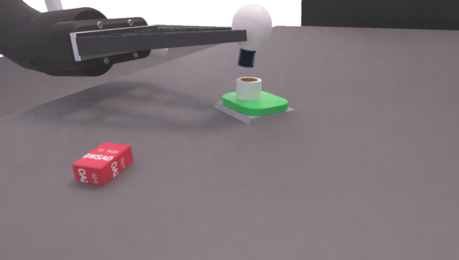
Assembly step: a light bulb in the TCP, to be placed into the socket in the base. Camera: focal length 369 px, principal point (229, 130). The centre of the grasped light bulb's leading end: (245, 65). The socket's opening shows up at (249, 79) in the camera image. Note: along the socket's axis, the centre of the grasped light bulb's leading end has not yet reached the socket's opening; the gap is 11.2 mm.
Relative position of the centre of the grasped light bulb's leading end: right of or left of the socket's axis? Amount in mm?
left, 3 mm
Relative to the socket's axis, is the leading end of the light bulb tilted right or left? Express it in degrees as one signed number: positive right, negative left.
-7
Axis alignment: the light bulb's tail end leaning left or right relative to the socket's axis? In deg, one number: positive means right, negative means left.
7
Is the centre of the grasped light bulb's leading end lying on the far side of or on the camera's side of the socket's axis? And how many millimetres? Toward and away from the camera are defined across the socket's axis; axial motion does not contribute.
Can't tell exactly from this view: somewhere between 18 mm to the camera's side and 4 mm to the camera's side. A closer look or another angle would help.
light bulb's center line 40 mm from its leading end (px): (254, 5)
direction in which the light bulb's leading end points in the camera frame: [-0.14, 0.91, 0.40]
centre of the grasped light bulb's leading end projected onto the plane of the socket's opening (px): (244, 81)
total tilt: 7°
